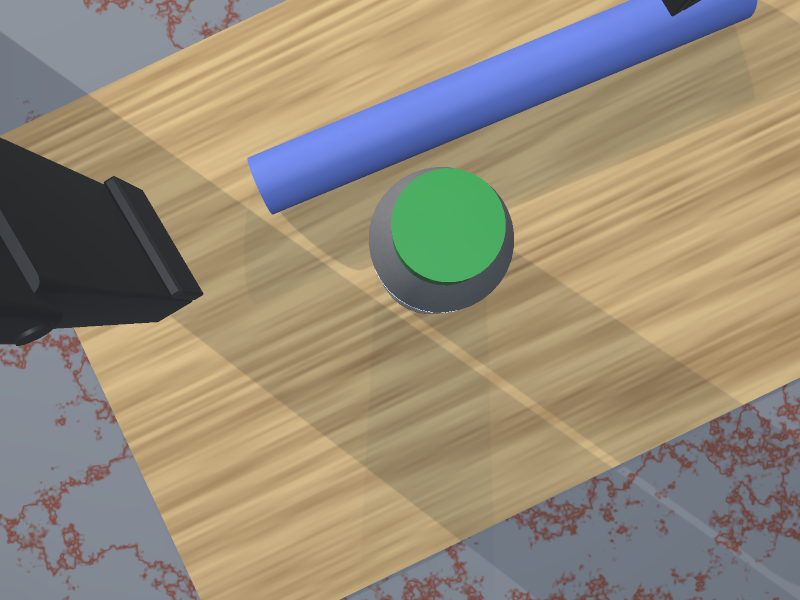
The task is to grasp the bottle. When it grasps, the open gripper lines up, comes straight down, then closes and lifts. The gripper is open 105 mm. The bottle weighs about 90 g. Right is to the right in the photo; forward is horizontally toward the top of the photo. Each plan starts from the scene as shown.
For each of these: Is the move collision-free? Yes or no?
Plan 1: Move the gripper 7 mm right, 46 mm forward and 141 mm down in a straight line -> No
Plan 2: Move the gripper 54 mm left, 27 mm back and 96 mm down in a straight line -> No
